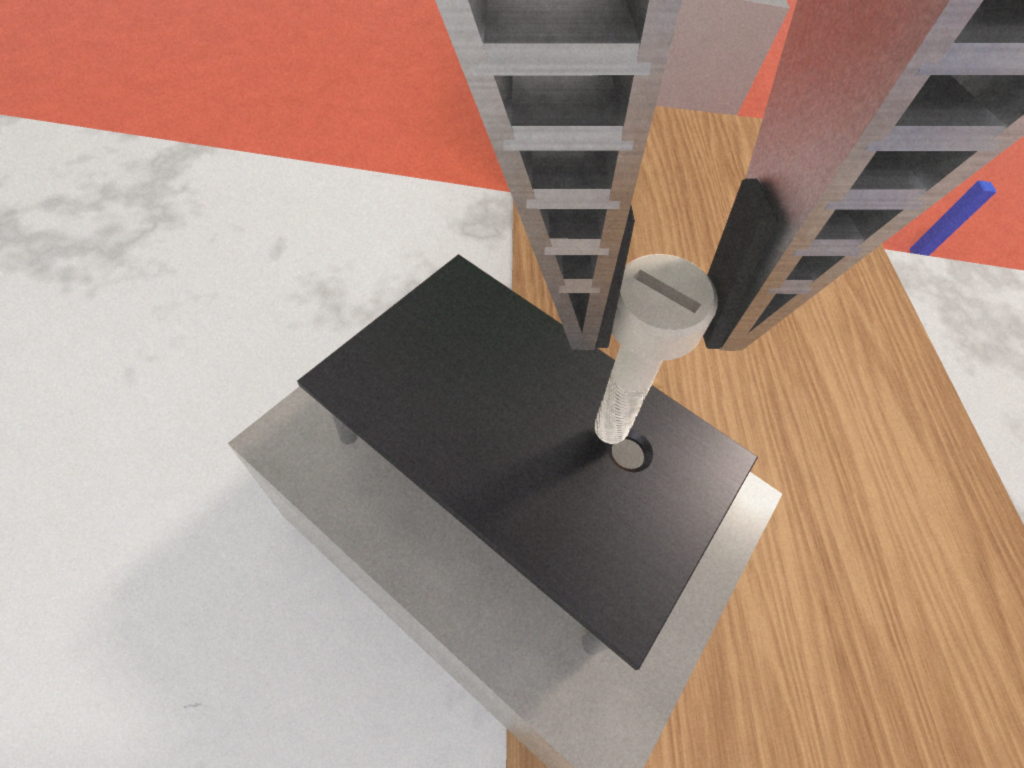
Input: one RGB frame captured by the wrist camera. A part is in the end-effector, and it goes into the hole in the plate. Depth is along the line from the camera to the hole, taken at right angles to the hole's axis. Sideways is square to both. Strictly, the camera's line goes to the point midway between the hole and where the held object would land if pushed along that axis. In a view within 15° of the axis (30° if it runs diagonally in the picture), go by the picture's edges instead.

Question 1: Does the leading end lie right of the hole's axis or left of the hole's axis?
left

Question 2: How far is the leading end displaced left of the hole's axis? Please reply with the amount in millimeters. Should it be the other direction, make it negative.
6.4

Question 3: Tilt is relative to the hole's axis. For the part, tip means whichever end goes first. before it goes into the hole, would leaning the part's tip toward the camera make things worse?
no

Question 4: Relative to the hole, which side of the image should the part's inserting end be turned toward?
Left

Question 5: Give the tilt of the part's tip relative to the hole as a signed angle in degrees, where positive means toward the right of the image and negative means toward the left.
+3.2°
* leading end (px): (611, 428)
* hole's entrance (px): (630, 450)
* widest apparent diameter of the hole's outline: 36 px
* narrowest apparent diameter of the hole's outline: 30 px
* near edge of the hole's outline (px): (622, 463)
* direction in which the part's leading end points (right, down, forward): [0.01, 0.48, 0.88]
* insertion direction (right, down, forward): [-0.11, 0.54, 0.84]
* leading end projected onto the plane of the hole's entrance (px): (606, 436)
